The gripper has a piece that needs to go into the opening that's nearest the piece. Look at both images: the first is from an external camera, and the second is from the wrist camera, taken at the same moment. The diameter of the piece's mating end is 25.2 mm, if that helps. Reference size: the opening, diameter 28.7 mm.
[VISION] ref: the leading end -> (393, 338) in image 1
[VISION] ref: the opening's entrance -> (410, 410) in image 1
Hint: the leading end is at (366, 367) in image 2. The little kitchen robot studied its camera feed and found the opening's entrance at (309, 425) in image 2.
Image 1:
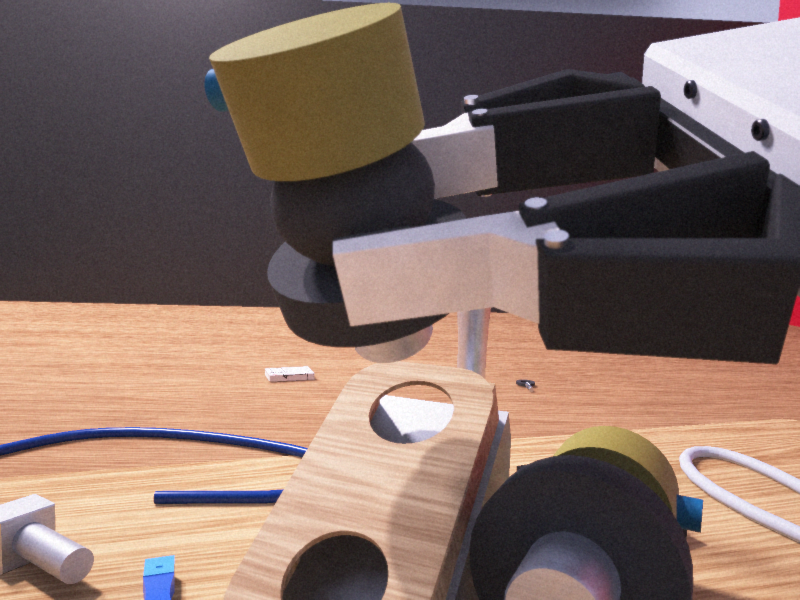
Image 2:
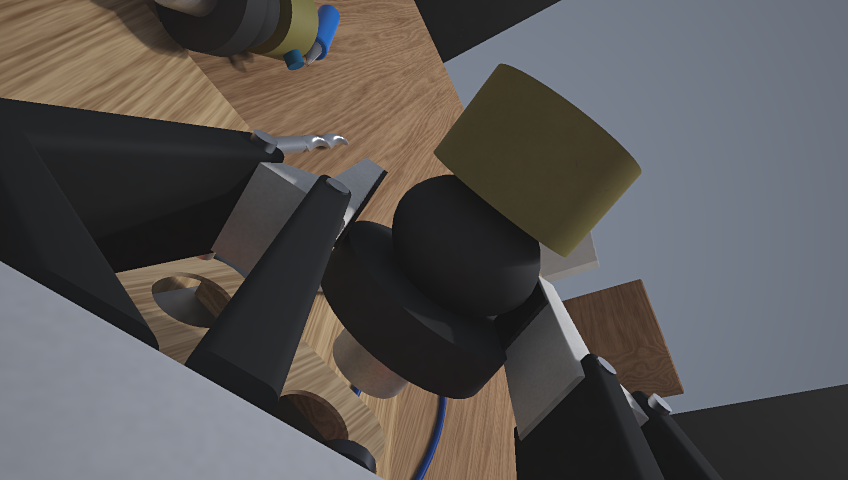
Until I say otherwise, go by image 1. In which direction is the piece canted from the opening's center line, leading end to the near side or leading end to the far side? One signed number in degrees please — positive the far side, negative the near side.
-2.3
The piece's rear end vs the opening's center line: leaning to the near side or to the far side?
far side
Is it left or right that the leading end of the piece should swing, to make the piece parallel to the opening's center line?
left
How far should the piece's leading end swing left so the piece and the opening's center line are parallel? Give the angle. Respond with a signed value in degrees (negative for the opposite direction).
+2.5
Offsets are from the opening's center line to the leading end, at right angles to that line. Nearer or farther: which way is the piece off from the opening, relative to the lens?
Farther
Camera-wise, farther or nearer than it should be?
Farther
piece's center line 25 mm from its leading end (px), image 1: (374, 270)
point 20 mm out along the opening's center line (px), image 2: (342, 382)
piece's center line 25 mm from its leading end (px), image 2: (415, 307)
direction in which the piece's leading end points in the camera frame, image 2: [-0.60, 0.77, 0.23]
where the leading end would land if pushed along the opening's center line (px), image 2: (318, 429)
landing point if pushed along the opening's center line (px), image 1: (409, 404)
